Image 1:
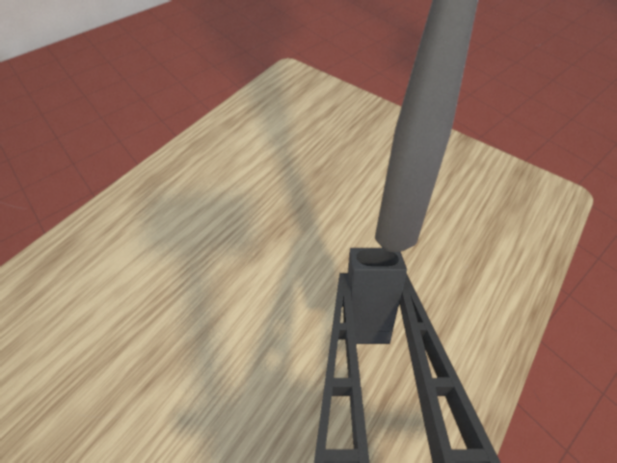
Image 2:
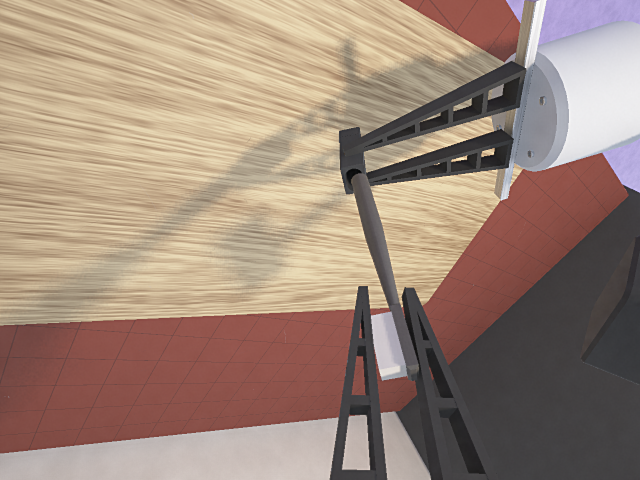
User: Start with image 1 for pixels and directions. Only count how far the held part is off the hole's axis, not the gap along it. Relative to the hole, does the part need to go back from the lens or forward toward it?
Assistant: Back from the lens, 2 mm.
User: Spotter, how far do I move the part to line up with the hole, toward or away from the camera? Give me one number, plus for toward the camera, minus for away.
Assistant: -2 mm
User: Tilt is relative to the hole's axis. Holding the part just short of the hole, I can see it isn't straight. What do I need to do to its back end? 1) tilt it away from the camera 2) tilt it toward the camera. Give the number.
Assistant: 1
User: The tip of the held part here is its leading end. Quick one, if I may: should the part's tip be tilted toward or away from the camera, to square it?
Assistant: Toward
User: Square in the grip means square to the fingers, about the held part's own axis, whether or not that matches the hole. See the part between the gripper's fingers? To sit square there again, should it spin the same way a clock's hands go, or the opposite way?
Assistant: It should spin the same way as a clock's hands, by 15°.
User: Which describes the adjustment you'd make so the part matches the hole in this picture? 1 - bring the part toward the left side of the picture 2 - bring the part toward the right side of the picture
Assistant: 1
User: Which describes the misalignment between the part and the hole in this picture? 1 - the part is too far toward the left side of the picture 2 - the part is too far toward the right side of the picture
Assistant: 2
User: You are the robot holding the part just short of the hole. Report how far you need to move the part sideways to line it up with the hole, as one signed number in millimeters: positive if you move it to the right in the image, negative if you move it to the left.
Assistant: -5 mm
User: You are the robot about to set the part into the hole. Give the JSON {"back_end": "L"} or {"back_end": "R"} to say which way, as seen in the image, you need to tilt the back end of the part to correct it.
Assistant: {"back_end": "L"}
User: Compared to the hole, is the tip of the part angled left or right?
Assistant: Left.
